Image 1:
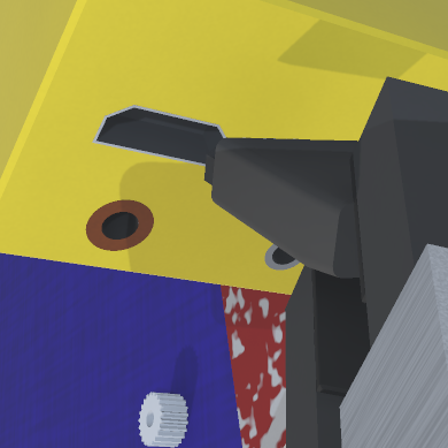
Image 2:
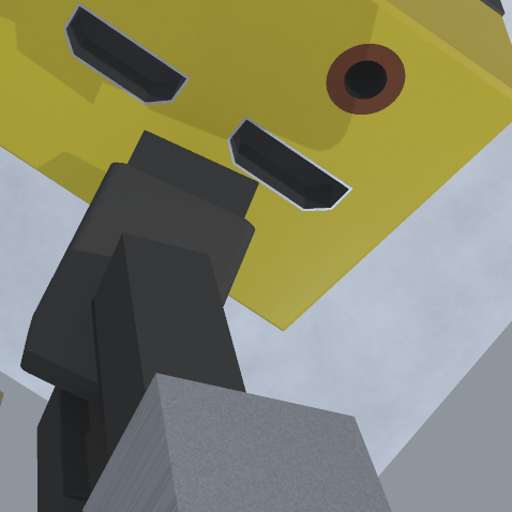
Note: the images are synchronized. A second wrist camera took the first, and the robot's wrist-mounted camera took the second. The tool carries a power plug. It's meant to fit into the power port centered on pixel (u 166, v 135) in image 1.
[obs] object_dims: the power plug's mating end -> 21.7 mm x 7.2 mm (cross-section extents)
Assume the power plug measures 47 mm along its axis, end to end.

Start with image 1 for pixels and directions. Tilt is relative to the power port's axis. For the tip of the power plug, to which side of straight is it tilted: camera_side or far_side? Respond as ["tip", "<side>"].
["tip", "far_side"]

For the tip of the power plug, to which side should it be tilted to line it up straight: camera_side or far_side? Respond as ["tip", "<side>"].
["tip", "camera_side"]

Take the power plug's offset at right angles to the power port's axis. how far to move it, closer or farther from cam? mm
closer, 6.2 mm

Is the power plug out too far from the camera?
Yes

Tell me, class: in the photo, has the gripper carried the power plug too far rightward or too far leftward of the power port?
It has carried it too far rightward.

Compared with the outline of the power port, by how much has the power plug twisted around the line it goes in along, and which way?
Anticlockwise, 12°.

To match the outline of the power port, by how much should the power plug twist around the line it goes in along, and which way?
Clockwise, 12°.

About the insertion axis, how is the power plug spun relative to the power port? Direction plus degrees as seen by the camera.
CCW 12°

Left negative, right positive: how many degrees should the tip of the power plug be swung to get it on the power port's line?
15°
